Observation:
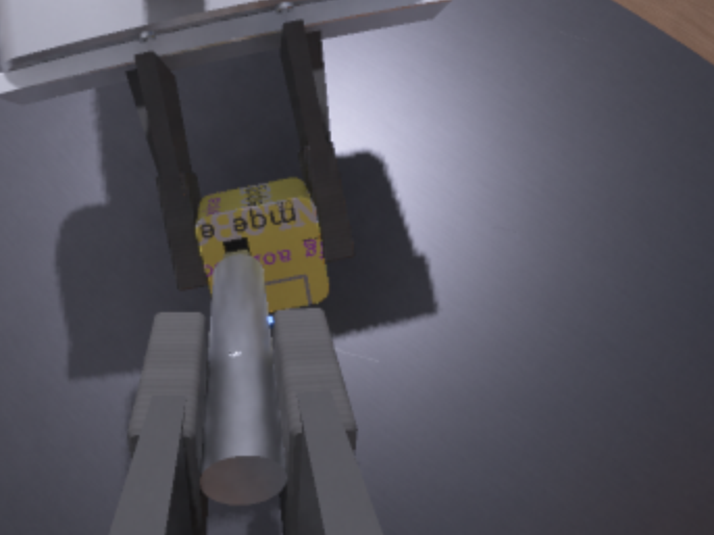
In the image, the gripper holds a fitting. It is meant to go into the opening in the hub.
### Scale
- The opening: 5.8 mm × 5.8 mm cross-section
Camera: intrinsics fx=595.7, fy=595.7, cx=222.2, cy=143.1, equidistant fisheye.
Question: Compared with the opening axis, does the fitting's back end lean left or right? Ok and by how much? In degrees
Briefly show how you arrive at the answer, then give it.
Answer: Tip at (238, 262)
50 mm back along its center line: (241, 406)
If it were straight, that would be at (241, 407)
The difference has a component of 0.2 px left
At about 7.29 px/mm, that's 0.2 / 7.29 = 0.0 mm
Its back end leans asin(0.0 / 50) = 0° that way
Answer: 0°

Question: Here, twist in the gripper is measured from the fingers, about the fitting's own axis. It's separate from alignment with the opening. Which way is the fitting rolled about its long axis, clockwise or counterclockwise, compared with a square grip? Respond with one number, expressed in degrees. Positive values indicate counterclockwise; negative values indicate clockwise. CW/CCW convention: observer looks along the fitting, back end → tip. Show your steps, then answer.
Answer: Across its tip, its midline runs from (226, 264) to (250, 259)
Square in the fingers, that would run from (225, 262) to (250, 261)
So it's rolled about 10° counterclockwise
Answer: +10

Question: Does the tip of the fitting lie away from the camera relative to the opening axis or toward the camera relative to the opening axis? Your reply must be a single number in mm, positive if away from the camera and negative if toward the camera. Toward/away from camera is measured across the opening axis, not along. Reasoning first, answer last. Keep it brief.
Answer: Tip at (238, 262), opening at (237, 250)
Gap along the axis ≈ 10.7 mm
Pushed straight in, it lands at (237, 243)
Its miss has a component of 7.5 px toward the camera
Scale that way ≈ 3.99 px/mm
Offset = 7.5 / 3.99 = 1.9 mm
Answer: -1.9

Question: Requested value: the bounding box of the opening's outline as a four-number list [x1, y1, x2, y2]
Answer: [222, 236, 252, 264]

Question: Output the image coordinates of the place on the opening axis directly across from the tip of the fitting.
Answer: (237, 270)
